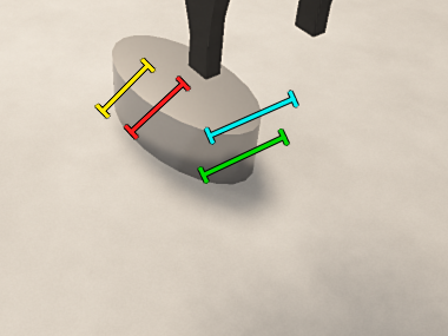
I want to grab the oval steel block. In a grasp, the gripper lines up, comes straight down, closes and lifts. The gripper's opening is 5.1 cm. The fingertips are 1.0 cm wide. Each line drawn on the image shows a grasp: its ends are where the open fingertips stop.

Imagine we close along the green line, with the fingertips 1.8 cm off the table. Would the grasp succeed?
No.
